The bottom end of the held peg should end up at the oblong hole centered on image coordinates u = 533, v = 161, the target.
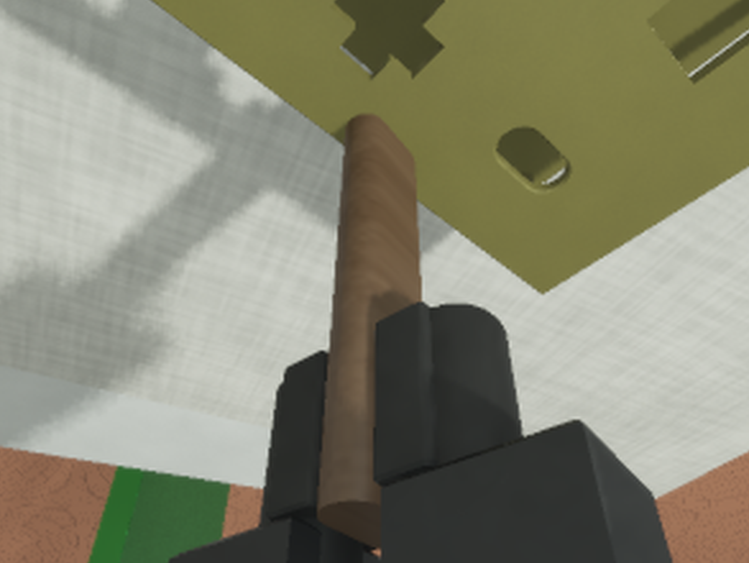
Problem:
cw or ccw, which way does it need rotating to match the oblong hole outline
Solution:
ccw
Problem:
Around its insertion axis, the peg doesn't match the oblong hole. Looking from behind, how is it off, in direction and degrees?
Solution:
Clockwise by 11°
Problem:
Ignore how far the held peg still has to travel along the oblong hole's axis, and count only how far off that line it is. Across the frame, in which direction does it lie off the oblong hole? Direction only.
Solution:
left
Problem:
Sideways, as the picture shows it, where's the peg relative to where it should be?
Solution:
Too far left
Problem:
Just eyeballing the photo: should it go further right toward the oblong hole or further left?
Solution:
It should go further right.
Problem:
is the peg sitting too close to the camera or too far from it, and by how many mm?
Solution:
too close to the camera, 9.5 mm
